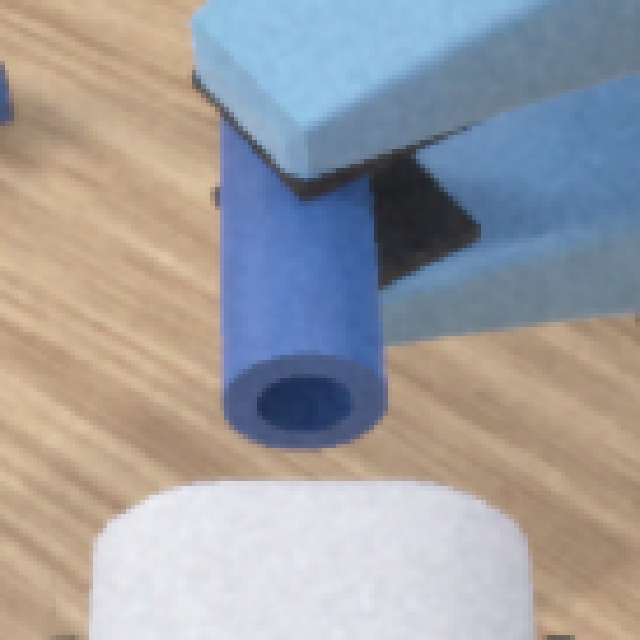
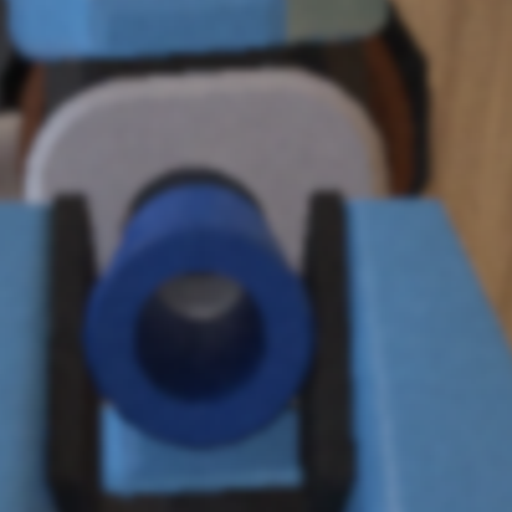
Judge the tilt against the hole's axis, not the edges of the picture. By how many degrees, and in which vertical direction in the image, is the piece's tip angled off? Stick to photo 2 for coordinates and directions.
2° down
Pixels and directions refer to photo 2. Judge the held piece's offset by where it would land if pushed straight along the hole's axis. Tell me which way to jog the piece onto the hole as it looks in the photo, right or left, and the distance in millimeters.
Left, 1 millimeter
